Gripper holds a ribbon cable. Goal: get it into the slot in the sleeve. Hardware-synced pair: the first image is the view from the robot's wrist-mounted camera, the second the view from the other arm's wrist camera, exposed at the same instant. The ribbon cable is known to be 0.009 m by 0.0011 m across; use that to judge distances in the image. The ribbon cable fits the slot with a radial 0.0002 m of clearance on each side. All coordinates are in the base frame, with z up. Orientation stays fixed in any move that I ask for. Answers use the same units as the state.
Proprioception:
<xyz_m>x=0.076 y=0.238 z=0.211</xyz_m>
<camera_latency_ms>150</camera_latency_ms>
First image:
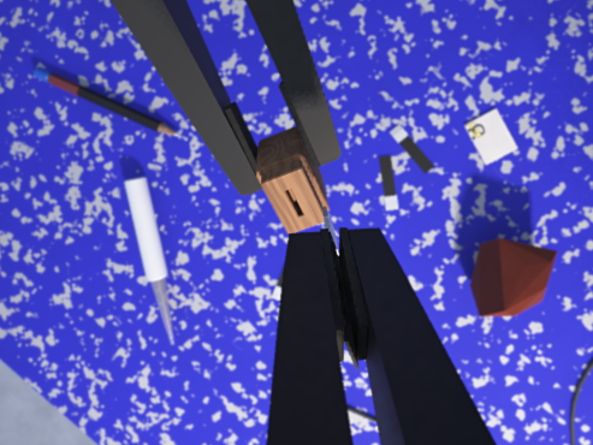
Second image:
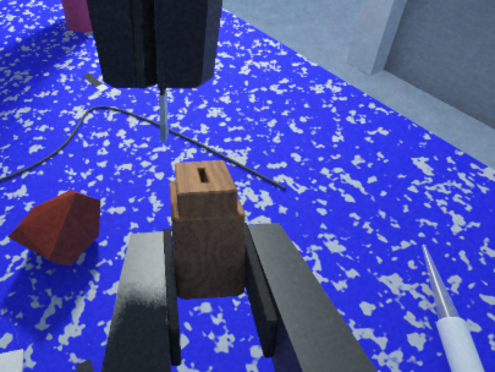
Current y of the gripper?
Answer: 0.238
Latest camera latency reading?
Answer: 150 ms
